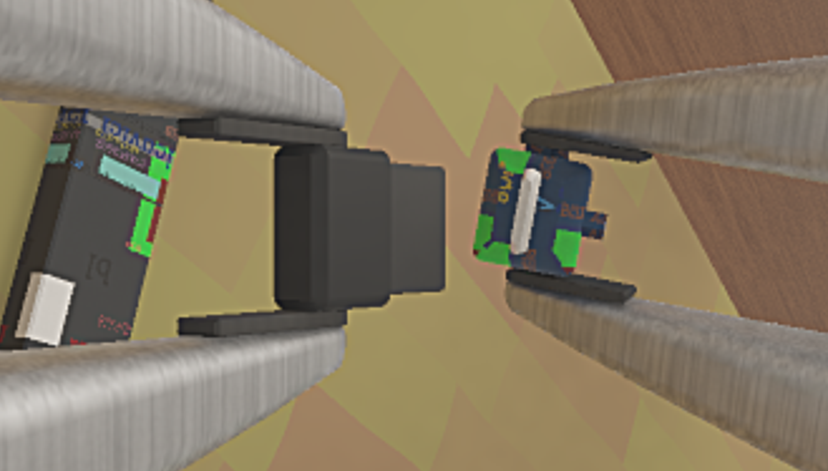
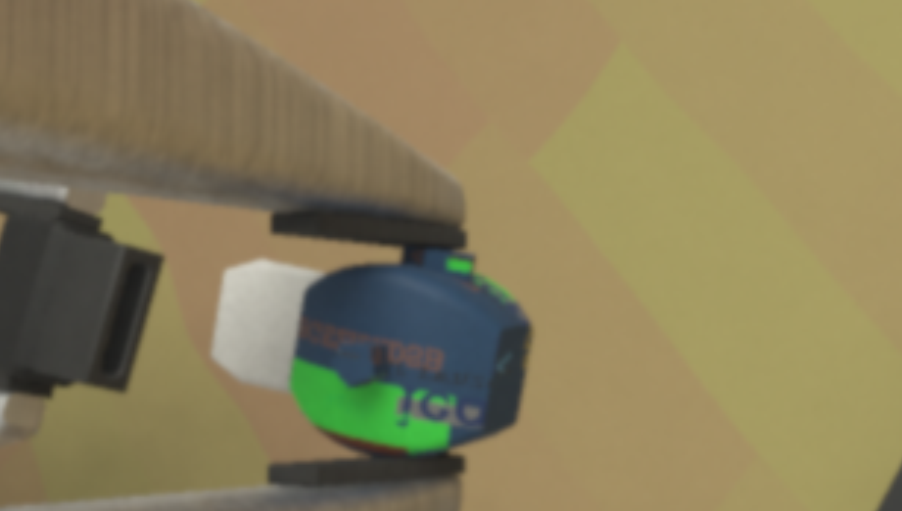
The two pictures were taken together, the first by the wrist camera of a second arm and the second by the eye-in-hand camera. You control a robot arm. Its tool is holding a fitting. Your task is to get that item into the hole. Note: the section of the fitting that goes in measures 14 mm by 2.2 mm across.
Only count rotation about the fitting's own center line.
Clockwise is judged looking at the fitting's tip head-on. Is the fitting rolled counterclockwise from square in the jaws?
No

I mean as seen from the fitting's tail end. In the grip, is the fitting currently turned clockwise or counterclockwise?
Counterclockwise

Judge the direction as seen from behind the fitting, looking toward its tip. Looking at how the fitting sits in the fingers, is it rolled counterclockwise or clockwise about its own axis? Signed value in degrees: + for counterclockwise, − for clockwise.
+4

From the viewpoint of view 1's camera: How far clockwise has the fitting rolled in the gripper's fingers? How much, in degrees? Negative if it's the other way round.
+4

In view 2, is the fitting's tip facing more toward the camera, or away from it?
Away
